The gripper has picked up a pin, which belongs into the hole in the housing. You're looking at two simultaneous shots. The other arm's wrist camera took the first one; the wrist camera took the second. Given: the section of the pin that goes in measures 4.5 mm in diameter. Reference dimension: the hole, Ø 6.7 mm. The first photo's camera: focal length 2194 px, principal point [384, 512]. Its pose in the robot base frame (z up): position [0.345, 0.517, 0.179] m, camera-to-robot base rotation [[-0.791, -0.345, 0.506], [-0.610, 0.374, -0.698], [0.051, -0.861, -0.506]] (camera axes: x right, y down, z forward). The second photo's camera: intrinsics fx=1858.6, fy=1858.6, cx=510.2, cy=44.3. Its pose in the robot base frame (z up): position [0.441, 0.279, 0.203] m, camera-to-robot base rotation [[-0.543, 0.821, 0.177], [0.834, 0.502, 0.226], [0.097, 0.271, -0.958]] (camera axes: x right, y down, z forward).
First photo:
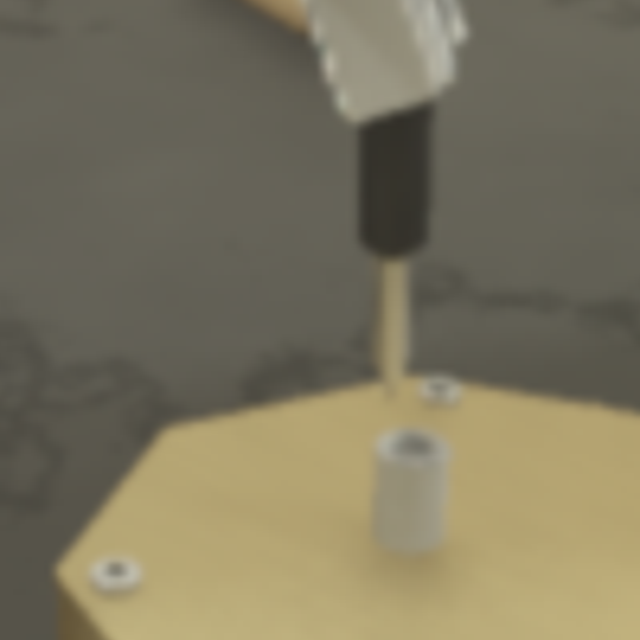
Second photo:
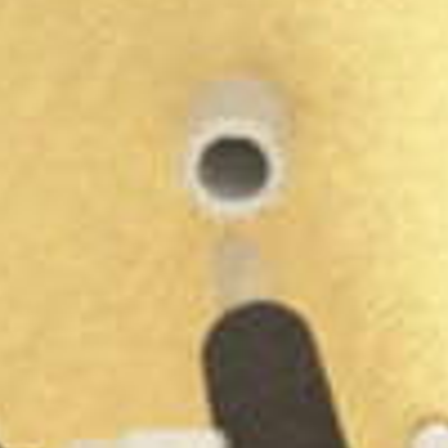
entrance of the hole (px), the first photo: [413, 445]
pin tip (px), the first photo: [389, 400]
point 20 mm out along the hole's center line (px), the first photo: [421, 311]
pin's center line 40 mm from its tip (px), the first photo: [396, 134]
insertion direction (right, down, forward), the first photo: [-0.05, 0.86, 0.51]
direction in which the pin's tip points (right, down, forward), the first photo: [-0.02, 0.79, 0.62]
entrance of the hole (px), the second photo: [233, 170]
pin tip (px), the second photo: [229, 230]
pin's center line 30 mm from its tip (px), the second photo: [265, 380]
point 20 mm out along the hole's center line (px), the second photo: [222, 250]
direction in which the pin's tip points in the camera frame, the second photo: [-0.23, -0.29, 0.93]
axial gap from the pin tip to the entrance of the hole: 6.4 mm
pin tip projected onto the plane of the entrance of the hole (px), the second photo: [232, 205]
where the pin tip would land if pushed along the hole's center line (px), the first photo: [387, 442]
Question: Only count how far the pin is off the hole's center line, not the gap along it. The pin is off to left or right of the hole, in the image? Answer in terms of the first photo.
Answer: Left
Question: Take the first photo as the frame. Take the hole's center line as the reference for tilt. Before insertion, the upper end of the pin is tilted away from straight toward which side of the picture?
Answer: Left
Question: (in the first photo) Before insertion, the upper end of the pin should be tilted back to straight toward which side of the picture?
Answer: Right
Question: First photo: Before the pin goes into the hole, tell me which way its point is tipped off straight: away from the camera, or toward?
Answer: Away
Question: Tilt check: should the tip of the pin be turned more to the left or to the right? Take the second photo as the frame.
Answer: right
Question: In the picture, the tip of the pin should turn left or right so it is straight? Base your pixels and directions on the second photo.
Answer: right
